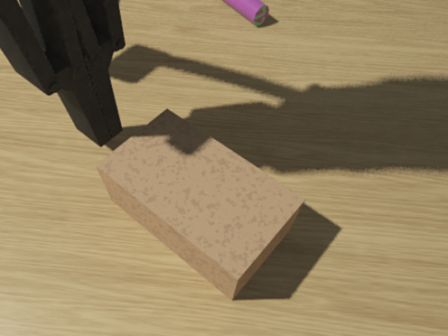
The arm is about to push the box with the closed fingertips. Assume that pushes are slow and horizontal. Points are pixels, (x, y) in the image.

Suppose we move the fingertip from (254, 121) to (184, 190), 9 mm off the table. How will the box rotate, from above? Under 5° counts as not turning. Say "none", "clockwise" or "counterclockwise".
counterclockwise
